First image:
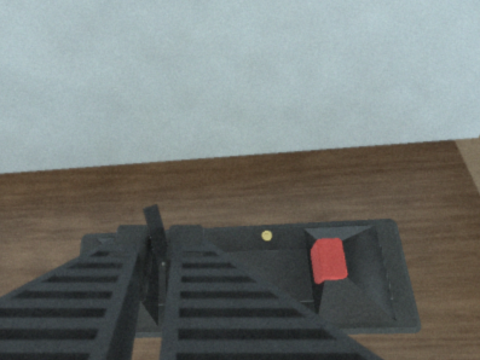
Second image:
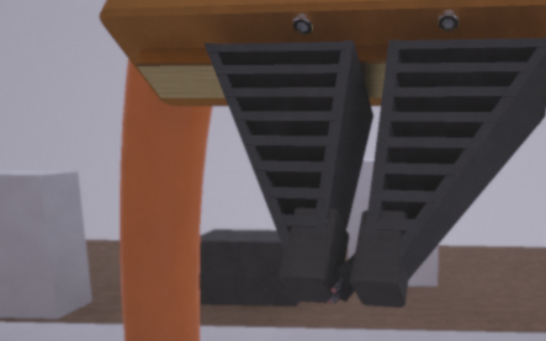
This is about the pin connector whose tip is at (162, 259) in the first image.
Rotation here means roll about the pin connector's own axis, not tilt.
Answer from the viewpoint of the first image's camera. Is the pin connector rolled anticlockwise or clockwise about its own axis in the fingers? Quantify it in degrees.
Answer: 18° anticlockwise
